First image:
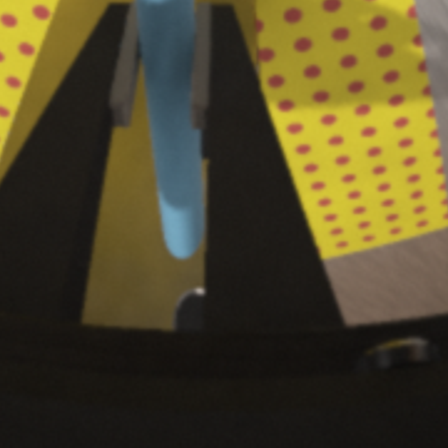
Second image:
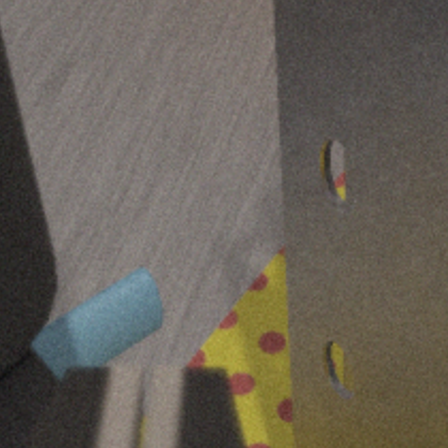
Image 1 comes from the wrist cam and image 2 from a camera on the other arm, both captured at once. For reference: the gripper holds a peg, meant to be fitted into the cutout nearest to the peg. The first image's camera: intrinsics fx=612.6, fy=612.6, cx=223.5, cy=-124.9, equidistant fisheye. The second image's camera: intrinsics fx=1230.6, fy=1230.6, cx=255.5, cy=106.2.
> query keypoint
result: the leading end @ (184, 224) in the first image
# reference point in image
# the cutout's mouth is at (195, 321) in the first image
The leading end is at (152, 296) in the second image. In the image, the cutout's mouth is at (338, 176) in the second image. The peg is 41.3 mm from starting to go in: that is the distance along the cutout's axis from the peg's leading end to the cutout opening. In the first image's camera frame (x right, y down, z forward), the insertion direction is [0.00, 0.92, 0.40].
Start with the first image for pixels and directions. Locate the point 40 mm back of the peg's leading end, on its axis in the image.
(169, 52)
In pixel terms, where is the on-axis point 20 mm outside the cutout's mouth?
(191, 281)
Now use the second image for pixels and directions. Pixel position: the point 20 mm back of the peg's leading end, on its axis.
(48, 362)
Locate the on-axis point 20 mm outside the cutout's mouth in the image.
(251, 231)
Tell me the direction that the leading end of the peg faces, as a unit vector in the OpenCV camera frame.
[0.78, -0.45, 0.44]
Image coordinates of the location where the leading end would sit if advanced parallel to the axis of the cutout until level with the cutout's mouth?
(339, 178)
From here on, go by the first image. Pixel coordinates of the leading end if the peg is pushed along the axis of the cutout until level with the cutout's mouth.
(192, 321)
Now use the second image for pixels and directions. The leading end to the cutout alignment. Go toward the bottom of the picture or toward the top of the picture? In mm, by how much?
up, 0.4 mm
